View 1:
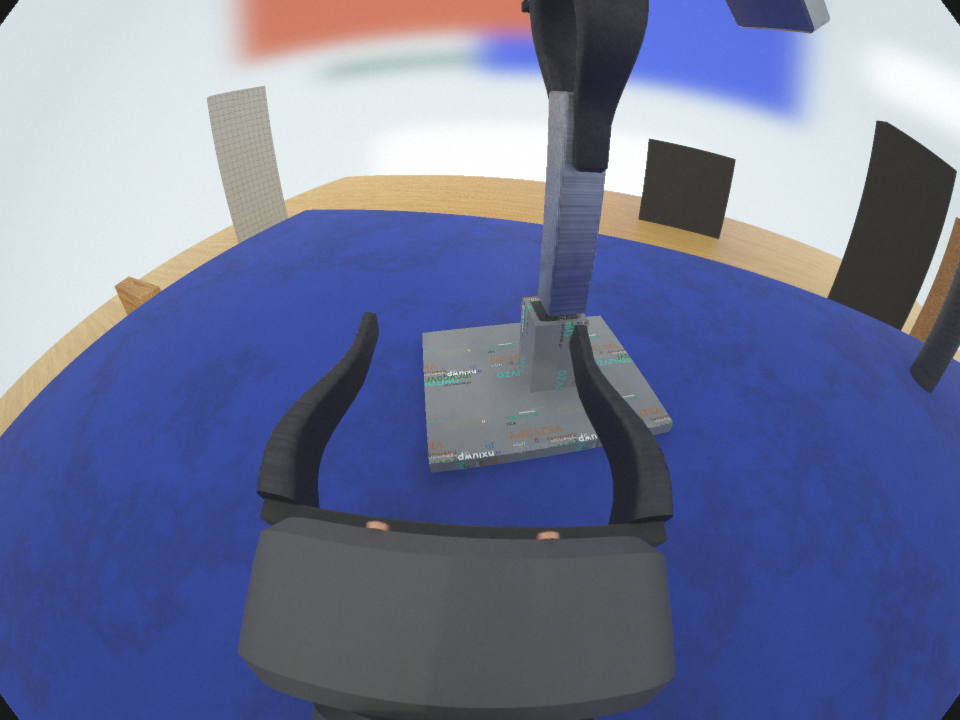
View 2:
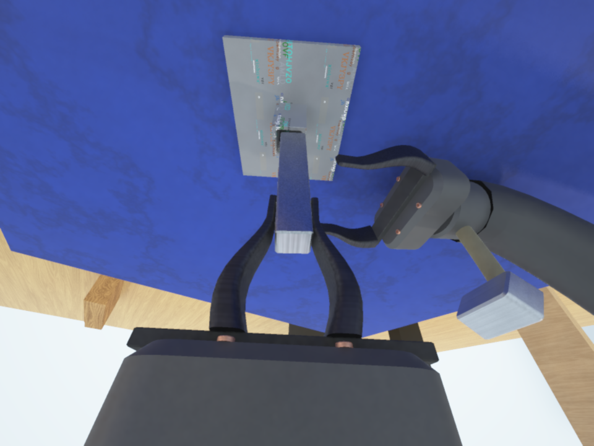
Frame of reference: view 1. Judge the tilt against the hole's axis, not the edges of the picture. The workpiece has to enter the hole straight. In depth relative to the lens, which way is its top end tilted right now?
Toward the lens

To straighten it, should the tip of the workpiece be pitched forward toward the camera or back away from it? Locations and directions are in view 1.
The tip should be pitched forward toward the camera.

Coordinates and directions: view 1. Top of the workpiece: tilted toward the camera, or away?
Toward

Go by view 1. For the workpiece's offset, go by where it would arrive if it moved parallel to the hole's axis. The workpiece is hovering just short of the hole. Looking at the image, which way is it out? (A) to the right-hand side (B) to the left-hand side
A

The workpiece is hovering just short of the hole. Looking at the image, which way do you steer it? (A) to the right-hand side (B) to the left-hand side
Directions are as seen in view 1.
B

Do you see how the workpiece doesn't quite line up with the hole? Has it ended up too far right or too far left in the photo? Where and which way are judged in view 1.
It's ended up too far right.

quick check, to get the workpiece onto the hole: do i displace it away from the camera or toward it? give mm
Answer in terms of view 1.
away from the camera, 2 mm
